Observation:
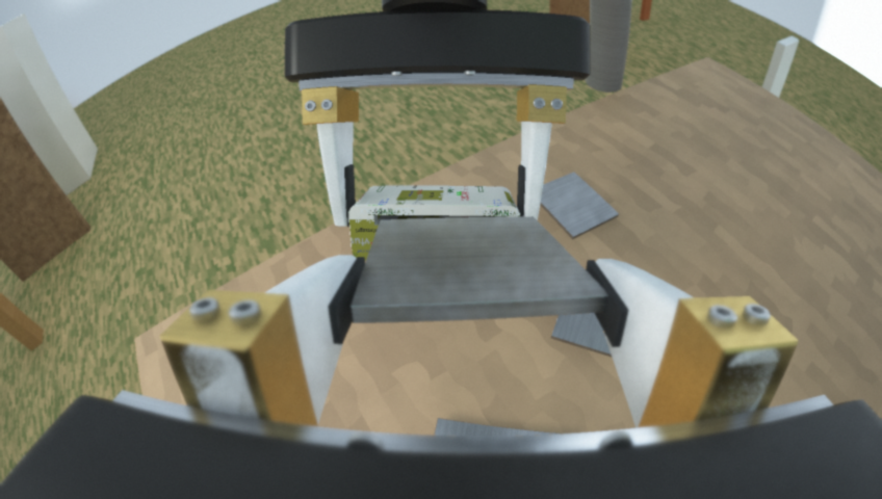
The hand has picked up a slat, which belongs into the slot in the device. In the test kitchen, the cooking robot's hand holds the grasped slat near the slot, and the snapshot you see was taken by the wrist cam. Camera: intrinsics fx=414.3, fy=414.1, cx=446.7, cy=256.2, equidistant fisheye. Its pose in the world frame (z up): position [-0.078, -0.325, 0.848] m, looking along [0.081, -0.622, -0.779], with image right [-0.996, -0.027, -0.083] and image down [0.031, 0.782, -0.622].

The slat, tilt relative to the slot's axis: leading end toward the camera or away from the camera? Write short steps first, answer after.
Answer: If it were straight, the slat would be seen about 18° from end-on
It's seen about 16° from end-on
Its rear end leans 18 - 16 = 2° toward the camera, so its leading end points away from the camera
=> Away

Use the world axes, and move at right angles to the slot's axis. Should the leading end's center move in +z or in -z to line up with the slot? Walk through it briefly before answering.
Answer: Move right ≈ -8.0 mm, along [-0.99, 0.05, -0.15]
Move away from the camera ≈ 7.9 mm, along [0.16, 0.48, -0.86]
z: -8.0 × -0.15 + 7.9 × -0.86 = -5.6 mm
=> -z

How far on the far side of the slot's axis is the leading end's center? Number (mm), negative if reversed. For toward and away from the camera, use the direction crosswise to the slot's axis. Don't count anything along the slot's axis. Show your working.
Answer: Leading end at x=457, y=223, slot at x=440, y=220
Gap along the axis ≈ 25.8 mm
Pushed straight in, it lands at x=458, y=206
Its miss has a component of 15.6 px toward the camera
Scale that way ≈ 1.98 px/mm
Offset = 15.6 / 1.98 = 7.9 mm
=> -7.9

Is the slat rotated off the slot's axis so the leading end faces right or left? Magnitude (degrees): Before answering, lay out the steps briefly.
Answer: Leading end at x=457, y=223
50 mm back along its center line: x=471, y=266
If it were straight, that would be at x=456, y=272
The difference has a component of 14.8 px right
At about 3.25 px/mm, that's 14.8 / 3.25 = 4.6 mm
Its rear end leans asin(4.6 / 50) = 5° that way, so its leading end points left
=> Left, 5°

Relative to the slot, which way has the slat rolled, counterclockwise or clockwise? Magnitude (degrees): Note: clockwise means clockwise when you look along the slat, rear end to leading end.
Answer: Counterclockwise, 1°

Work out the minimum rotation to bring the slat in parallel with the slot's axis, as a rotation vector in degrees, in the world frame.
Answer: [-2, 3, -5]

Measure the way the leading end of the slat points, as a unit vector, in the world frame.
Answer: [0.13, -0.85, -0.51]

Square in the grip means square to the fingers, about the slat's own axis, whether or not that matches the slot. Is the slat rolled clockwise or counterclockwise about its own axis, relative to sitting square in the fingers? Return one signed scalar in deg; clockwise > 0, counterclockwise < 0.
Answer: -1

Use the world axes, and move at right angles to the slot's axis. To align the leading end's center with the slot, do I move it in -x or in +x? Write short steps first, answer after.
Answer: Move right ≈ -8.0 mm, along [-0.99, 0.05, -0.15]
Move away from the camera ≈ 7.9 mm, along [0.16, 0.48, -0.86]
x: -8.0 × -0.99 + 7.9 × 0.16 = 9.2 mm
=> +x
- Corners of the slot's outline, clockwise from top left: x=373, y=215, x=507, y=216, x=507, y=226, x=374, y=225
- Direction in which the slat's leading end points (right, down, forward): [-0.06, -0.34, 0.94]
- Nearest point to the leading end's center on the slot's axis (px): x=437, y=238
